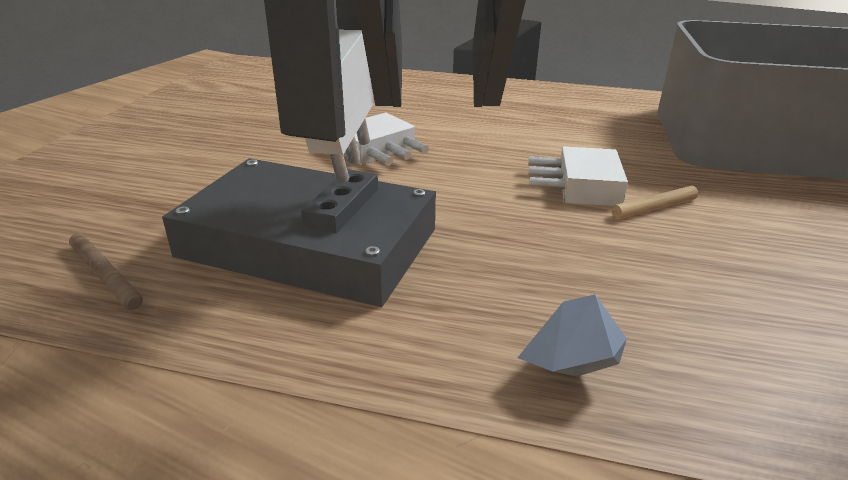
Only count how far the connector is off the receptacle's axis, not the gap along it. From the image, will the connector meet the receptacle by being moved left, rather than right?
Yes
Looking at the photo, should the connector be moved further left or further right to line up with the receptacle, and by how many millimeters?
Further left, 5.7 mm
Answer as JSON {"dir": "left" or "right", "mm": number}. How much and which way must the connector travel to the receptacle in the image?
{"dir": "left", "mm": 5.7}
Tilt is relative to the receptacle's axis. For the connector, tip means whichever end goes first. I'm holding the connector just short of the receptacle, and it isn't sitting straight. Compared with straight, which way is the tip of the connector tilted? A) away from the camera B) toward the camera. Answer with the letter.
A
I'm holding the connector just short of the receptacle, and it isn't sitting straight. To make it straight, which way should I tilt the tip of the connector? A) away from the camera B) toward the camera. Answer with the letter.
B
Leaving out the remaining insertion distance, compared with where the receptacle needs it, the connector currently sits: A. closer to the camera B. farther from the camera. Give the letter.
B
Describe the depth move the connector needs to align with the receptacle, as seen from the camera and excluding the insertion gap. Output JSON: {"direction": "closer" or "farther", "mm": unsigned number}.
{"direction": "closer", "mm": 3.1}
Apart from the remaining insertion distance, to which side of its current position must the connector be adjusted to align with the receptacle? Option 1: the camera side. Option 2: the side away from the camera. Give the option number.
1
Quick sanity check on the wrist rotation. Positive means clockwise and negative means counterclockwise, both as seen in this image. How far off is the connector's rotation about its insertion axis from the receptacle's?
-4°
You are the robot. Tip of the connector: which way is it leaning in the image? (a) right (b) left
a
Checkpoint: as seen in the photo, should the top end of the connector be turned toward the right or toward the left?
right
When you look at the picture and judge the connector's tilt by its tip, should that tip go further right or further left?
The tip should go further left.
